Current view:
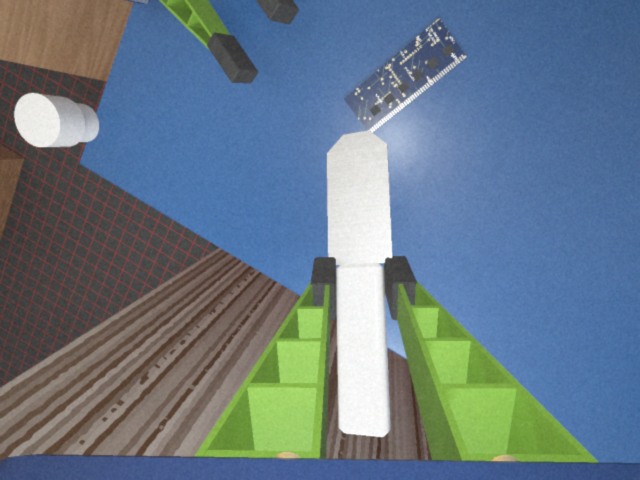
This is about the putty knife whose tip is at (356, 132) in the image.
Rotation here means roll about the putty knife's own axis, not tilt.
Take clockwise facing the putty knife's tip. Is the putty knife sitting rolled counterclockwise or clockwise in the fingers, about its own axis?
clockwise

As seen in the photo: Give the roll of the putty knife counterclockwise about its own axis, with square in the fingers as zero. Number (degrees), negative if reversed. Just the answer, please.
16.8

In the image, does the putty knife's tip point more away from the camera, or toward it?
away
